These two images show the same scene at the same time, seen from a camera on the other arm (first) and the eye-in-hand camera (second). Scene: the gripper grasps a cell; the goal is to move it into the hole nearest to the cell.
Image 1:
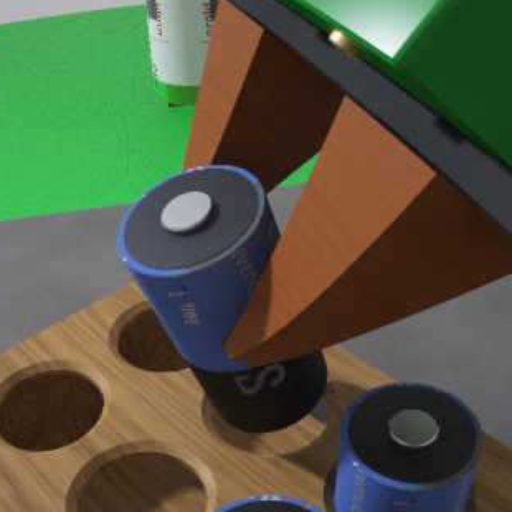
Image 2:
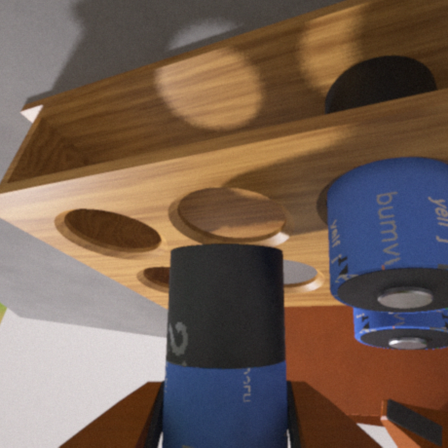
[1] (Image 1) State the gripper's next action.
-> Tilt the cell's tail end 14 degrees to the right and 12 degrees away from the viewer, pivoting on its tip. Then guide it straight in.
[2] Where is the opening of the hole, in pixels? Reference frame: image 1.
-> (270, 404)
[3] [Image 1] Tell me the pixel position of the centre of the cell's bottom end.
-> (268, 381)
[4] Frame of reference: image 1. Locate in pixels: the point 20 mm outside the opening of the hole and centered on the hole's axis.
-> (268, 336)
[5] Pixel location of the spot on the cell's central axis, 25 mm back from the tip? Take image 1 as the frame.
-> (234, 309)
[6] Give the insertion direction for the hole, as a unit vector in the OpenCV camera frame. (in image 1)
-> [0.04, 0.81, 0.58]
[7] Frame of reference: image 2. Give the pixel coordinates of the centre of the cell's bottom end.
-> (227, 250)
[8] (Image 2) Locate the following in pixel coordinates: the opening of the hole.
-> (231, 223)
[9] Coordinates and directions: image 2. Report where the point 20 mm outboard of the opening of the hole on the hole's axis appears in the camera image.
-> (220, 304)
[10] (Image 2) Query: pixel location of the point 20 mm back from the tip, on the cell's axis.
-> (226, 341)
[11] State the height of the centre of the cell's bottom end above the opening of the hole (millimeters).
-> 7.3
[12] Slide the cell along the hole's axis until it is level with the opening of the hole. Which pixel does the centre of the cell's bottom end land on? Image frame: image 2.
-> (230, 223)
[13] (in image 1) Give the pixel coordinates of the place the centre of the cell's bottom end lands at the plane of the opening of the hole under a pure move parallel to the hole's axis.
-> (269, 404)
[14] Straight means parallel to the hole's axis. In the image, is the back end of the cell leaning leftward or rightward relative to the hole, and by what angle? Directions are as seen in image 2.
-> Rightward, 7°
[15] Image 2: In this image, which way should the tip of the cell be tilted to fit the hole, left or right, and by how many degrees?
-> Right, 7 degrees
